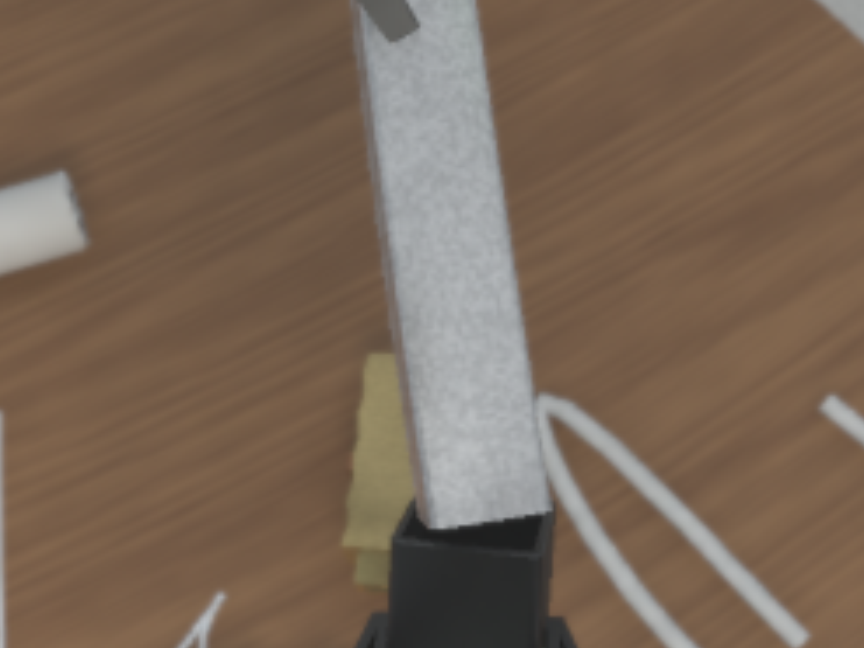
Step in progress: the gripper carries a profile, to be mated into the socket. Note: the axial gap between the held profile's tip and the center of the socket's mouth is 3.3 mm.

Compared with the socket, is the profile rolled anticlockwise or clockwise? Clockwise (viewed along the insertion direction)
Anticlockwise
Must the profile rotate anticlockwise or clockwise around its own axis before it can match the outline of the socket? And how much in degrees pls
18 degrees clockwise
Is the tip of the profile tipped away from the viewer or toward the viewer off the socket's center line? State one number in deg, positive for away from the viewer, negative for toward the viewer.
-16
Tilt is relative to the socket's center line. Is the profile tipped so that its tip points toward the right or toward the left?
Its tip points toward the right.
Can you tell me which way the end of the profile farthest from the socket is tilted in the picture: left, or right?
Left
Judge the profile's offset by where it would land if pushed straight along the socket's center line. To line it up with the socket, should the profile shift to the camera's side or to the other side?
the other side
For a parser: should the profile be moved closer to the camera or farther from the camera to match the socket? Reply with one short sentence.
It should be moved farther from the camera.
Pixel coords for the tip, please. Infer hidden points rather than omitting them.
[483, 514]
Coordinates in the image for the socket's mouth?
[476, 519]
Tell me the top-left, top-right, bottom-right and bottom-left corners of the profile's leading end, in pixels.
[417, 516], [531, 498], [554, 510], [430, 530]
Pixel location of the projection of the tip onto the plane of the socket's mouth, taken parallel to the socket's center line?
[481, 537]
